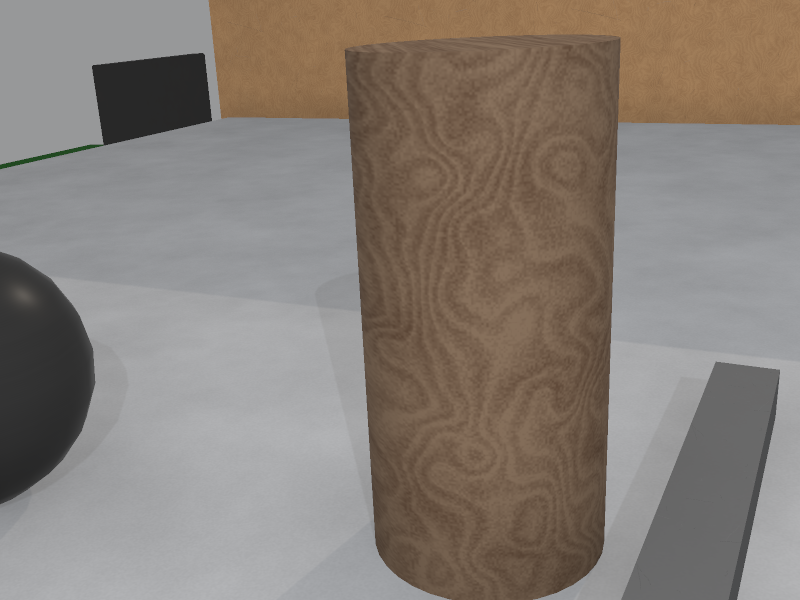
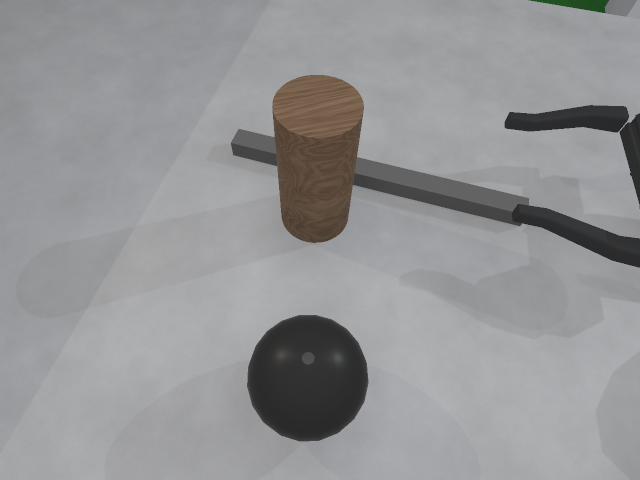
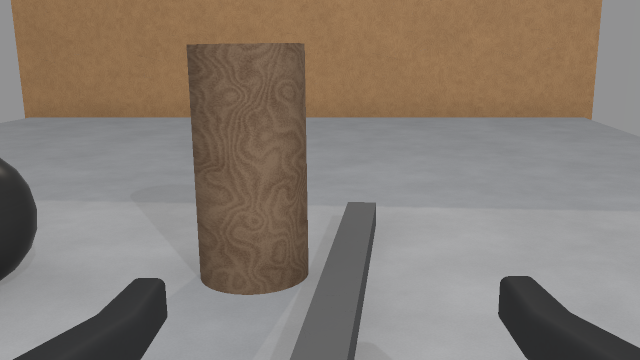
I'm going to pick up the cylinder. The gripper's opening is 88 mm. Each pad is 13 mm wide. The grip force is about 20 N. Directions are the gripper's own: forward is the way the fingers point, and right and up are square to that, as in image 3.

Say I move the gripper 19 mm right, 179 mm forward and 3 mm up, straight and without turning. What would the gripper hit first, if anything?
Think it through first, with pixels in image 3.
Path of the gripper's tip: [331, 299] to [364, 161]
Height above the table: 51 mm to 55 mm
After 122 mm, a finger hits the cylinder at [246, 196].
Answer: The cylinder

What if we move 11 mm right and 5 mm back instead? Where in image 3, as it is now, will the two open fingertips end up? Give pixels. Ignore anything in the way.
[202, 307] and [545, 306]

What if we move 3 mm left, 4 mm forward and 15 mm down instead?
[163, 343] and [480, 342]
